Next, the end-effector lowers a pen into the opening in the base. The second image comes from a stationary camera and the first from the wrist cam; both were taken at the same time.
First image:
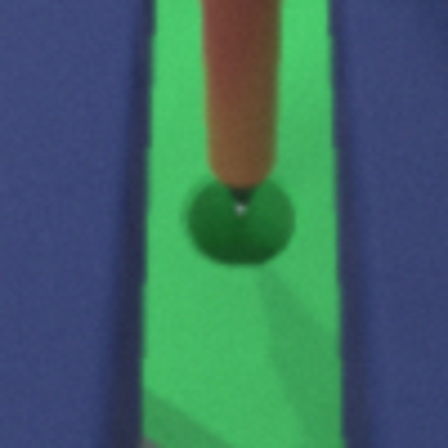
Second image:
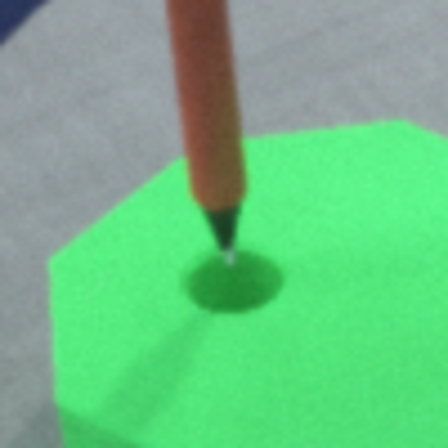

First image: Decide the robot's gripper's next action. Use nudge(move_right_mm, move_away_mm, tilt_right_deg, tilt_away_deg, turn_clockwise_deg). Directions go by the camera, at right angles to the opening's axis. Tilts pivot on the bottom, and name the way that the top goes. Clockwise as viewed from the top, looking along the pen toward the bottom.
nudge(0.0, 0.8, -1, 0, 0)
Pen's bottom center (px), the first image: [241, 209]
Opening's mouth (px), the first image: [242, 216]
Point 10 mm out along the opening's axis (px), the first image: [241, 179]
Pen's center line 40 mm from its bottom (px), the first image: [241, 34]
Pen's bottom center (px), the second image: [228, 263]
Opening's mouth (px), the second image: [234, 277]
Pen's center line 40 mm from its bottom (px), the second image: [202, 49]
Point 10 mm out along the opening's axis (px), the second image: [227, 226]
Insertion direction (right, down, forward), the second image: [0.00, 0.79, 0.61]
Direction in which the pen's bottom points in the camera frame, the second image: [-0.01, 0.79, 0.61]
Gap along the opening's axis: 3.3 mm
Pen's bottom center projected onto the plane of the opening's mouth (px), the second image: [230, 280]
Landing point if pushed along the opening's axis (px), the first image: [242, 221]
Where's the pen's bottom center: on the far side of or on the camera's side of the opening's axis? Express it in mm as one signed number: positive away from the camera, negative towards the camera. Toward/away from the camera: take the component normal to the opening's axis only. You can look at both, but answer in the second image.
-0.4
